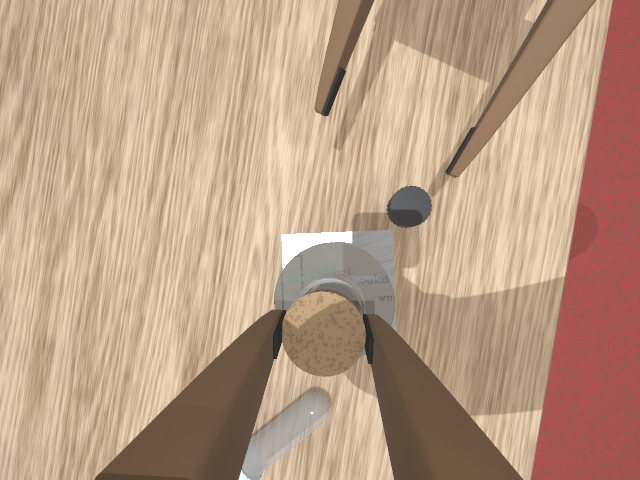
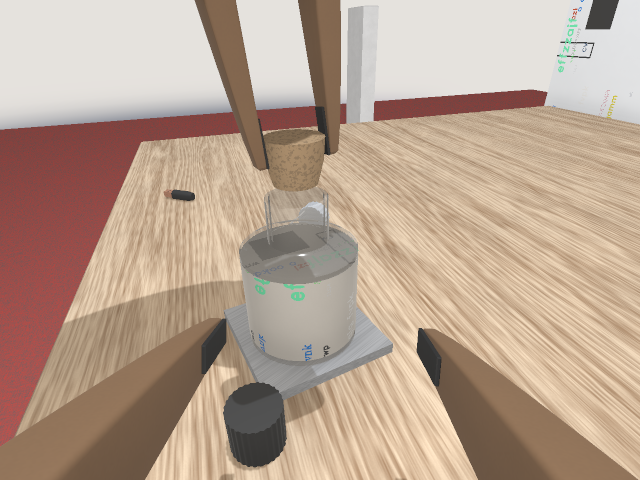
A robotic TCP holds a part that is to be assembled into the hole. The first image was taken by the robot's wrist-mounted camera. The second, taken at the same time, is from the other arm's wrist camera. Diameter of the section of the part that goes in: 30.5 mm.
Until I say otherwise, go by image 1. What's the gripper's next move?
It's lined up and straight, so push it straight in.
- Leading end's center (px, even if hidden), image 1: x=328, y=318
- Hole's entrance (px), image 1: x=329, y=315
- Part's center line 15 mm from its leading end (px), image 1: x=325, y=327
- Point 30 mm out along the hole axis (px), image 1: x=323, y=332
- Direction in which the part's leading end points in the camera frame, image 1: [0.10, 0.00, 0.99]
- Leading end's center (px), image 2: x=295, y=182
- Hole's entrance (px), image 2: x=296, y=196
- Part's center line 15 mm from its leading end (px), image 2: x=294, y=155
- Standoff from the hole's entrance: 8 mm
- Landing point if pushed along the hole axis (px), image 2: x=296, y=196
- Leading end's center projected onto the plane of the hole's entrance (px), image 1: x=329, y=315
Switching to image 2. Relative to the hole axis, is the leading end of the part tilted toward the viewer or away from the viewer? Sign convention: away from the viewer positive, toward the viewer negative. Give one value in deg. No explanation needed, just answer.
0.0
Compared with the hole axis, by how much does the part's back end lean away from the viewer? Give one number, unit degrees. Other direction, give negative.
0.0
